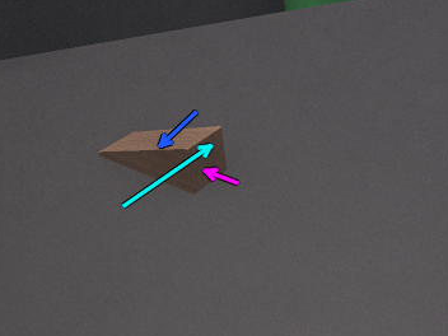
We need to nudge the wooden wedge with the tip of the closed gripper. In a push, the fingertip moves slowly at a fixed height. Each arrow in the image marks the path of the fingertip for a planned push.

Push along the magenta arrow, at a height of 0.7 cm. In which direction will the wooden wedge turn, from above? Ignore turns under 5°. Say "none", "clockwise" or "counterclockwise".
none
